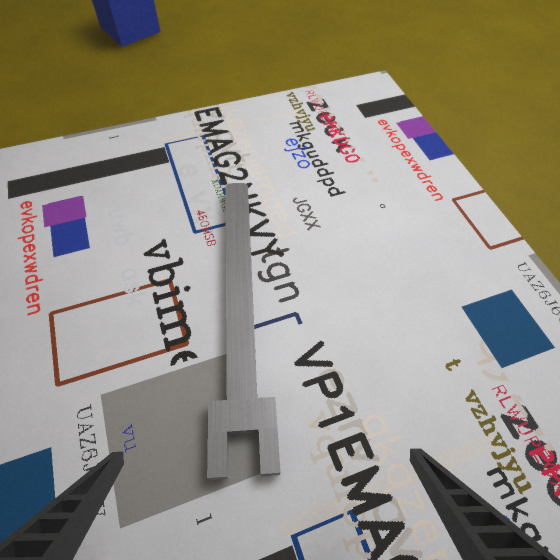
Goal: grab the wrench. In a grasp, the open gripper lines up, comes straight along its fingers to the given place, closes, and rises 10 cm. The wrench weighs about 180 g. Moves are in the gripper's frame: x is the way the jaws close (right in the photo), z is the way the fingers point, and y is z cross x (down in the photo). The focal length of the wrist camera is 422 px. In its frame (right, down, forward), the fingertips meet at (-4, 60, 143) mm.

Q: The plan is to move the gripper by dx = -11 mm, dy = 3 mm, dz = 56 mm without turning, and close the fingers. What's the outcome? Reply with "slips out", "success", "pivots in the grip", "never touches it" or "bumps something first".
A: success

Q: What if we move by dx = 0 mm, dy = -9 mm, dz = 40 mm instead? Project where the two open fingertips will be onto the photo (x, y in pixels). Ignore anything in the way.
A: (154, 384) and (380, 383)

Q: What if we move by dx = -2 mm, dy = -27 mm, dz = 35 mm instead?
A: (143, 349) and (379, 348)
